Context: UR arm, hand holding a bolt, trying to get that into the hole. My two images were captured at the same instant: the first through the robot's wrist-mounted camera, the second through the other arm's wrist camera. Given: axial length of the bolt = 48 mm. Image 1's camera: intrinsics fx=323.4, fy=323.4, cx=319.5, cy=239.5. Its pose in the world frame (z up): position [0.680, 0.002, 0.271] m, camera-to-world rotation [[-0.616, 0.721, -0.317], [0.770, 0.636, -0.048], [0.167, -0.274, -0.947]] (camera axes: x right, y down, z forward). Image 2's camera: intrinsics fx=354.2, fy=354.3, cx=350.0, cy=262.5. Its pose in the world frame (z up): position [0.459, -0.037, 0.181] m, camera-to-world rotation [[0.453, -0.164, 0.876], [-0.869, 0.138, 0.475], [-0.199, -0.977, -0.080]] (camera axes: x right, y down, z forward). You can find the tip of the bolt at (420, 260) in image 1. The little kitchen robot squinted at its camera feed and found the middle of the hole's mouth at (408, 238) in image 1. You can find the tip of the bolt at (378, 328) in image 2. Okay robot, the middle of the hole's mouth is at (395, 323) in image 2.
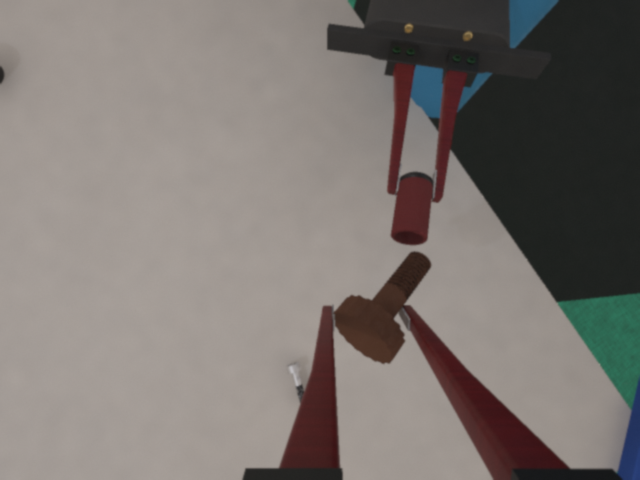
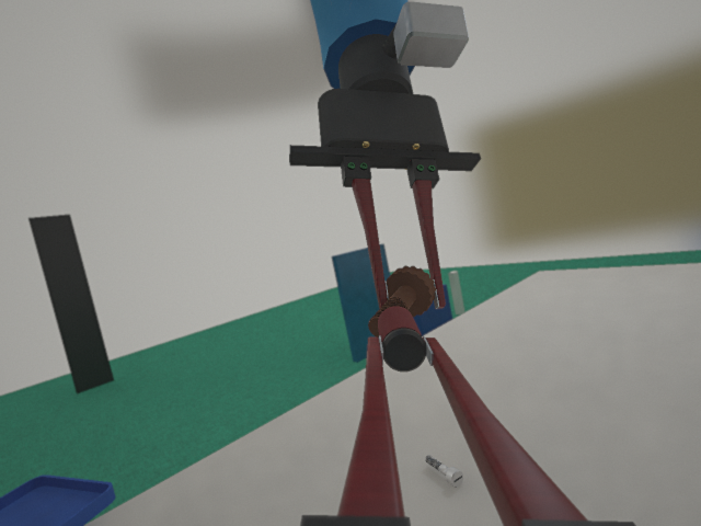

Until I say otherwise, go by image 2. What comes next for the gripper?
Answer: Tilt the bolt's rear end 29.5° left and 6.9° away from the camera, pivoting on its tip. Move the bolt 8.4 mm right and 3.5 mm towards the camera. Then guide it straight in.
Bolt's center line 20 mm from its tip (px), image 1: (397, 289)
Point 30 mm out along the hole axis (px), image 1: (400, 301)
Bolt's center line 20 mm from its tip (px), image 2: (394, 309)
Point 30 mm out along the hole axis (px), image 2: (390, 305)
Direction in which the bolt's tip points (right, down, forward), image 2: [-0.48, 0.35, -0.81]
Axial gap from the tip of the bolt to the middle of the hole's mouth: 7.7 mm
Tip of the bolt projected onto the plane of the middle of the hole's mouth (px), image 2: (379, 334)
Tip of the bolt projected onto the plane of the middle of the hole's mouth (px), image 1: (421, 245)
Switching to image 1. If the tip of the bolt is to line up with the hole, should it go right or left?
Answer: Left
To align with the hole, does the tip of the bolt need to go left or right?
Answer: Left
